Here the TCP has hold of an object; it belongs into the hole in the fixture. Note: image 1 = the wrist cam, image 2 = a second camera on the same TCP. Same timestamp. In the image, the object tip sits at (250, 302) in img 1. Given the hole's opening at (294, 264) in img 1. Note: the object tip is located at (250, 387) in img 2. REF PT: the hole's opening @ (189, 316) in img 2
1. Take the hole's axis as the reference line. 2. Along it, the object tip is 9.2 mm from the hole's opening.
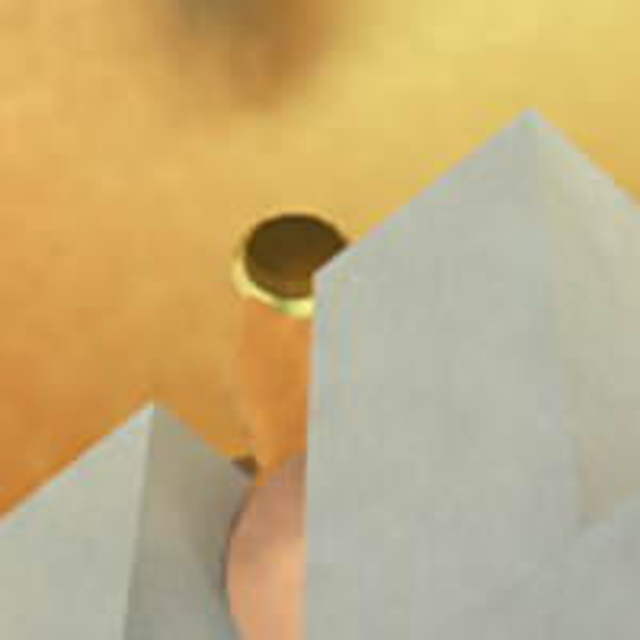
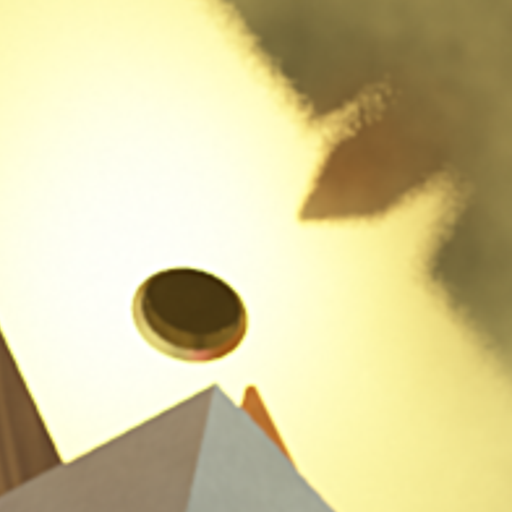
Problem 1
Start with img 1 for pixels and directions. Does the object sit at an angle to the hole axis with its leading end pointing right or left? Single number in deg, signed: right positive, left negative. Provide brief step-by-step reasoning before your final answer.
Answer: Leading end at (250, 302)
10 mm back along its center line: (287, 386)
If it were straight, that would be at (239, 431)
The difference has a component of 44.1 px right
At about 18.81 px/mm, that's 44.1 / 18.81 = 2.3 mm
Its rear end leans asin(2.3 / 10) = 13° that way, so its leading end points left
Final answer: -13

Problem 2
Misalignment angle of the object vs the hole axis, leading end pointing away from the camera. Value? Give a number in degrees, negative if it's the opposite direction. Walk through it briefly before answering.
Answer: Leading end at (250, 302)
10 mm back along its center line: (287, 386)
If it were straight, that would be at (239, 431)
The difference has a component of 37.8 px closer to the camera
At about 15.01 px/mm, that's 37.8 / 15.01 = 2.5 mm
Its rear end leans asin(2.5 / 10) = 14° that way, so its leading end points farther from the camera
Final answer: 14

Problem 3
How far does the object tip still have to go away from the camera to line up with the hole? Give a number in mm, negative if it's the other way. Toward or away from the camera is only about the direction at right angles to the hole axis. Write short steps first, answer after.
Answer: Img 1: leading end at (250, 302), hole at (294, 264)
Img 2: leading end at (250, 387), hole at (189, 316)
Let g be the gap along the axis, d the offset away from img 1's camera, and s the offset to the right in img 1
s ≈ -2.5 mm
In img 1 it looks 2.1 mm out along the axis: 0.63 g + 0.77 d + 0.01 s = 2.1
In img 2 it looks 4.6 mm across the axis (right is positive): -1.0 d + 0.08 s = 4.6
Solving: g = 9.2 mm, d = -4.8 mm
Final answer: 4.8
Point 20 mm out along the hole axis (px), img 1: (281, 514)
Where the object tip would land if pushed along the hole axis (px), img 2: (268, 300)
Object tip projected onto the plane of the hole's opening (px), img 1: (258, 198)

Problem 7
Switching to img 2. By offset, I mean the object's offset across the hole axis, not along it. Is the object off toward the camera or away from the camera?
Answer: toward the camera
